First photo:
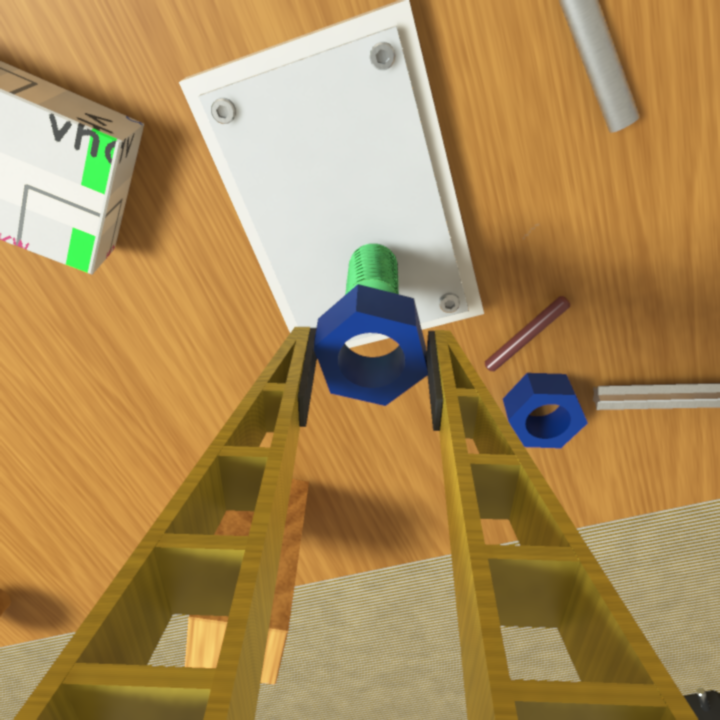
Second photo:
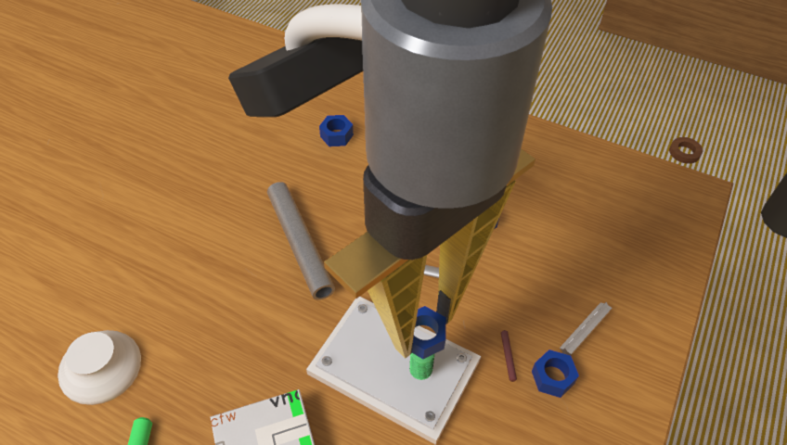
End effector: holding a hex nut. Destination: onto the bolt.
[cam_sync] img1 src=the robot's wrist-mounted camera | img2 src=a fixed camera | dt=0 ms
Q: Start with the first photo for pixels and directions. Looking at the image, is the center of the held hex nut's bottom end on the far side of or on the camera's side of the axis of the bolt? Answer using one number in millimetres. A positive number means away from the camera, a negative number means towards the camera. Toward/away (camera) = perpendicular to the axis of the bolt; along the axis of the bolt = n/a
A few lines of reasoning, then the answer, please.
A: The first photo: leading end at (372,331), bolt at (371,303)
The second photo: leading end at (423,337), bolt at (422,351)
Let g be the gap along the axis, d the offset away from the first photo's camera, and s the offset to the right in the first photo
s ≈ 0.4 mm
In the first photo it looks 7.2 mm out along the axis: 0.48 g + 0.88 d = 7.2
In the second photo it looks 8.6 mm out along the axis: 0.45 g - 0.59 d + 0.67 s = 8.6
Solving: g = 17.0 mm, d = -1.1 mm
So: -1.1
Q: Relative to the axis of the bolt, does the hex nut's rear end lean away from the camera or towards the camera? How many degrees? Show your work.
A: If it were straight, the hex nut would be seen about 31° from end-on
It's seen about 33° from end-on
Its rear end leans 33 - 31 = 2° away from the camera, so its leading end points towards the camera
So: away, 2°
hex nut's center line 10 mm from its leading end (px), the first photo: (371,353)
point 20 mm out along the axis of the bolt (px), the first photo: (370,340)
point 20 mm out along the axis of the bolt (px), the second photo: (424,336)
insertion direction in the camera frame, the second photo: [-0.01, 0.61, 0.79]
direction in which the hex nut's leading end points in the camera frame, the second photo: [-0.03, 0.59, 0.80]
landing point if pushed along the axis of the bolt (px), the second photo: (422,350)
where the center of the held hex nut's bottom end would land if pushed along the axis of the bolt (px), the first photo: (373,300)
